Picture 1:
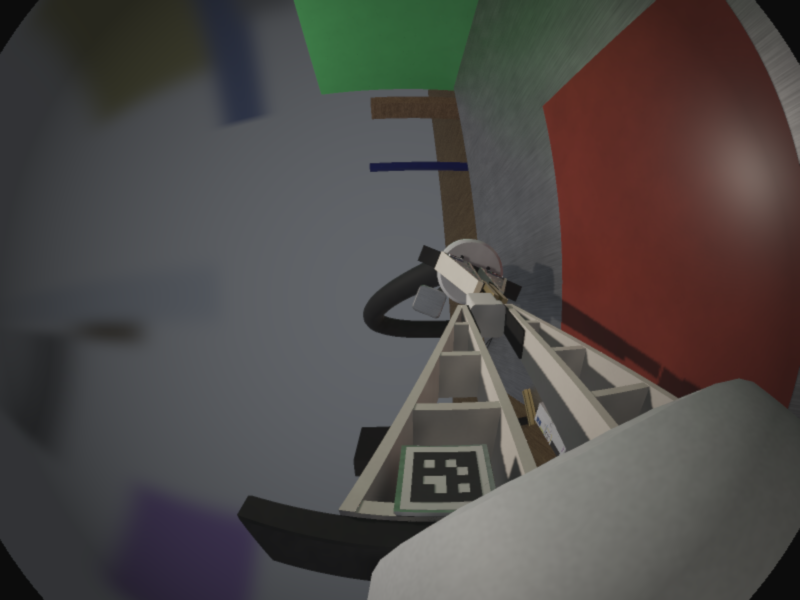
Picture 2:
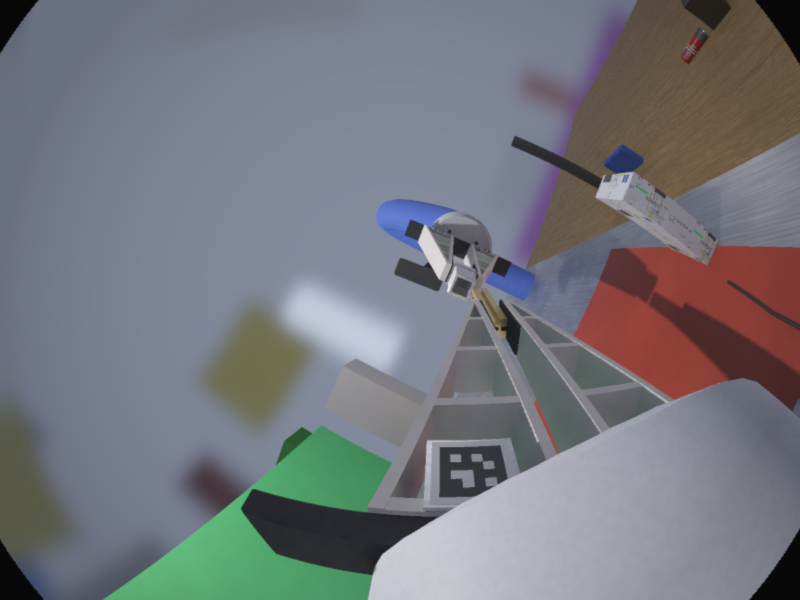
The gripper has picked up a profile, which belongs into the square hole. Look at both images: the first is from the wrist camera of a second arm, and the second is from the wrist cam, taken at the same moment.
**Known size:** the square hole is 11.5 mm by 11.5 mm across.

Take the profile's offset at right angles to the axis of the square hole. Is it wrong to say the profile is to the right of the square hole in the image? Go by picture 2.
No
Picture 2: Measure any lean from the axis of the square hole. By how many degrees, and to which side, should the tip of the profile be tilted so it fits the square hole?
5° to the right
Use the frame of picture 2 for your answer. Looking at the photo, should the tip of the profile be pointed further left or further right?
It should be pointed further right.
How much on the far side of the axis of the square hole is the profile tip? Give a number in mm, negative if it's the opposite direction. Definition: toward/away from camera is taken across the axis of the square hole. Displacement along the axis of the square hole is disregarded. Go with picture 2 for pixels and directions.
6.8
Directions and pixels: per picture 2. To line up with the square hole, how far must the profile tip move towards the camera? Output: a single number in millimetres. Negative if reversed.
6.8
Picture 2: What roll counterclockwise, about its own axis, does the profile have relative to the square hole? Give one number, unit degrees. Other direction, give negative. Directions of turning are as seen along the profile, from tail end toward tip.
23
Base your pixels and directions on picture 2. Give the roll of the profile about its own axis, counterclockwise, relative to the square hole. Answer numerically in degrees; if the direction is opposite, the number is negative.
23
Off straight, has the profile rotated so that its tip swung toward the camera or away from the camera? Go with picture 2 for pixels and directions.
Away from the camera
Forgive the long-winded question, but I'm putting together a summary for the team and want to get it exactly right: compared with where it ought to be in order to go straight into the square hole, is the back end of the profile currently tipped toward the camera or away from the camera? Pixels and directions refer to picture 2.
Toward
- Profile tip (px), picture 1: (497, 304)
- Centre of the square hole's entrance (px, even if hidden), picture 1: (478, 305)
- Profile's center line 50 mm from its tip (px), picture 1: (486, 289)
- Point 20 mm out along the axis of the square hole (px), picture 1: (473, 296)
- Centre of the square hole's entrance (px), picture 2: (462, 287)
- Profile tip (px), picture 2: (479, 295)
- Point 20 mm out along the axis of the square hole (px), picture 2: (462, 297)
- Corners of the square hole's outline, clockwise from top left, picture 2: (457, 276), (473, 283), (466, 297), (450, 291)
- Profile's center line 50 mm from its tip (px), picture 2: (494, 323)
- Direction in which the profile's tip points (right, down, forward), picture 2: [0.11, -0.29, 0.95]
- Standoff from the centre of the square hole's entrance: 1.3 mm
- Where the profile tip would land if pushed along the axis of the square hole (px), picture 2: (478, 294)
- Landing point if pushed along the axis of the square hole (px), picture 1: (498, 304)
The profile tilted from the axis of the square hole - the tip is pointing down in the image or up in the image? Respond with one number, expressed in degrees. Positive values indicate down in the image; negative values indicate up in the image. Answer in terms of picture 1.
-4
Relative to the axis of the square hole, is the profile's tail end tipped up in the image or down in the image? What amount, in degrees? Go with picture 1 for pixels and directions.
Down, 4°
